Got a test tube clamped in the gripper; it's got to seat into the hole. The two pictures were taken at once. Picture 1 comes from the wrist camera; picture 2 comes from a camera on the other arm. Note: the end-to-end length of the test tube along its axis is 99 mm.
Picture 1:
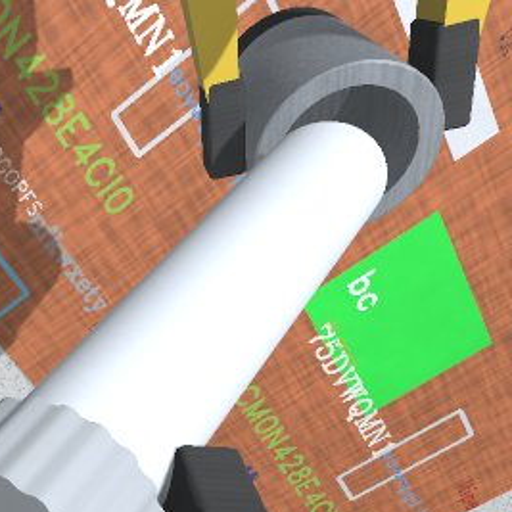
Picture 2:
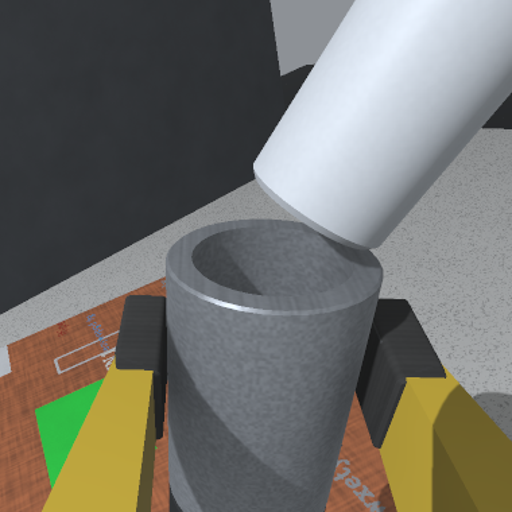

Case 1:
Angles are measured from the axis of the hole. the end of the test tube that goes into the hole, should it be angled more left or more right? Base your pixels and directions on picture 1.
left

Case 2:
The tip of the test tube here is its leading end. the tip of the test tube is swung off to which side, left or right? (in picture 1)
right

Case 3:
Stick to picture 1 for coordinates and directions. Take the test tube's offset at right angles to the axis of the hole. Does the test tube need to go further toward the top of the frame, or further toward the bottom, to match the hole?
Further toward the top

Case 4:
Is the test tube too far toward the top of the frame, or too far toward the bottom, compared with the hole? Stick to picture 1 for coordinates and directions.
Too far toward the bottom

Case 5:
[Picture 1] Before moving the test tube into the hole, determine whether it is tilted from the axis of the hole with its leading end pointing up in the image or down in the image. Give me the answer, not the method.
Up

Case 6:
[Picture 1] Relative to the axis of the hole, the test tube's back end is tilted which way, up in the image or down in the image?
Down

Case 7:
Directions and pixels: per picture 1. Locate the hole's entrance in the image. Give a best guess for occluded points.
(345, 153)

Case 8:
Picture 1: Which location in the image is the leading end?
(321, 179)

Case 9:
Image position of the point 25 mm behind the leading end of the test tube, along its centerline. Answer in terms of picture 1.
(267, 243)

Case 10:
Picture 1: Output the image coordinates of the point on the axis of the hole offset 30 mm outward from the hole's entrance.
(399, 217)

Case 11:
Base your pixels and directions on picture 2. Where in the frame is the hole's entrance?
(270, 257)

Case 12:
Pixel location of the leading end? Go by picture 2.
(311, 208)

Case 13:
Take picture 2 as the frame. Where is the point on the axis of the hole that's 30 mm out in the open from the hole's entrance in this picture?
(298, 1)

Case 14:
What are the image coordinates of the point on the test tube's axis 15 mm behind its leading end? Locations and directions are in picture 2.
(390, 101)

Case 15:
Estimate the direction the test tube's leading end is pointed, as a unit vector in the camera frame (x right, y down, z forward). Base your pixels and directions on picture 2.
[-0.45, 0.72, 0.53]

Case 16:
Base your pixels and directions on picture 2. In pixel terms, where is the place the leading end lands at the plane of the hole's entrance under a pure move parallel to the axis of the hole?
(305, 253)

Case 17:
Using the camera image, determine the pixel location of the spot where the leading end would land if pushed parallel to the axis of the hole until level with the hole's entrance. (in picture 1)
(313, 166)
